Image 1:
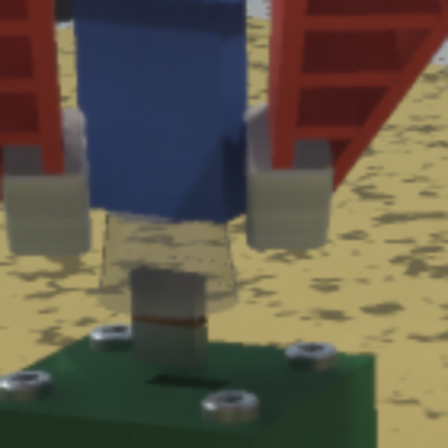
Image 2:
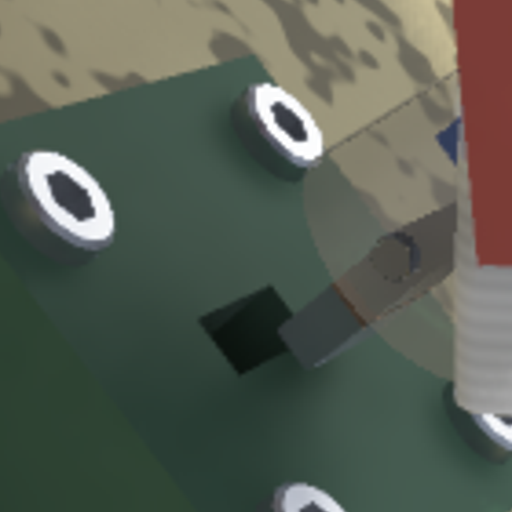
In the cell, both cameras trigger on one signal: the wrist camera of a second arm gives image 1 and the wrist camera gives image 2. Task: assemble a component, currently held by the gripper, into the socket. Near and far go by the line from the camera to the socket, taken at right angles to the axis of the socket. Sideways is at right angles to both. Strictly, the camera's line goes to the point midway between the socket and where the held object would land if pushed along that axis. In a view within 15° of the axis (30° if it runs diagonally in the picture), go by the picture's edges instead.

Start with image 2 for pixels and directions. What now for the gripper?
Tilt the component's tail end 2.1 degrees farther from the camera, pivoting on its leading end. Move the component 2.6 mm up in the image and 3.0 mm closer to the camera. Then push it straight in.
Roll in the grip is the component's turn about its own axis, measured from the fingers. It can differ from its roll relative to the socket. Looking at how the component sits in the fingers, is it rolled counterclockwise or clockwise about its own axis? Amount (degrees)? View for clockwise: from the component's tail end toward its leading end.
Clockwise, 29.5 degrees
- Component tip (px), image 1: [170, 361]
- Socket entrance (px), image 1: [188, 382]
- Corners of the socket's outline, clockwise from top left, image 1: [144, 383], [160, 374], [231, 381], [216, 390]
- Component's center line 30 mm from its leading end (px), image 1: [162, 86]
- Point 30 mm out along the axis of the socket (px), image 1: [171, 104]
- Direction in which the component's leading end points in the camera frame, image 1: [-0.02, 0.90, 0.44]
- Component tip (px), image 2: [323, 334]
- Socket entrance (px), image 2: [255, 328]
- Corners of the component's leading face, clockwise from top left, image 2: [274, 331], [340, 298], [370, 338], [305, 373]
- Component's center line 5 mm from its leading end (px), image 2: [384, 285]
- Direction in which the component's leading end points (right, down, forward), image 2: [-0.72, 0.48, 0.50]
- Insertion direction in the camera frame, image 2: [-0.74, 0.49, 0.47]
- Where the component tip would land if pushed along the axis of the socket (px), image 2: [306, 348]
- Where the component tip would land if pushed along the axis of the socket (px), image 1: [171, 374]
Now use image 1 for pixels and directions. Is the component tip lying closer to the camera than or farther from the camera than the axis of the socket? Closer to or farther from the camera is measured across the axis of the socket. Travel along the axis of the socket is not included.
Farther
